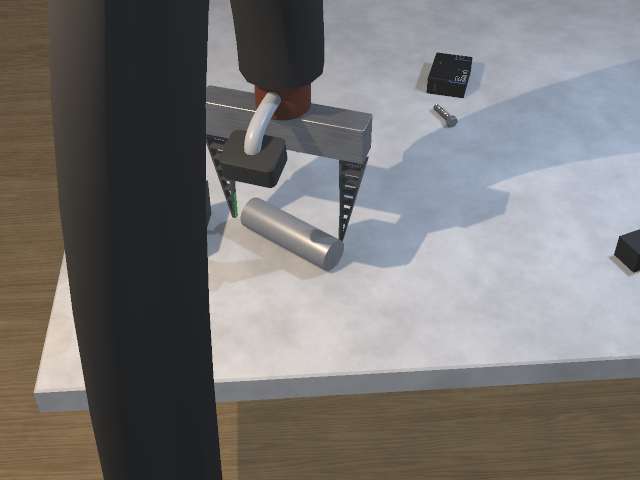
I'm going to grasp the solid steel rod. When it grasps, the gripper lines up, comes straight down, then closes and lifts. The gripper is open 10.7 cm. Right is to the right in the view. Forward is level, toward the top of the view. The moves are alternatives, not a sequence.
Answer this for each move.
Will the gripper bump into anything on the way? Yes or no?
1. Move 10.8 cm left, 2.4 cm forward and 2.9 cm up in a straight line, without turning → Yes
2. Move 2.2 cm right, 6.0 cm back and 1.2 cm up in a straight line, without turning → Yes
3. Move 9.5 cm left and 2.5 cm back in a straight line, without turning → Yes
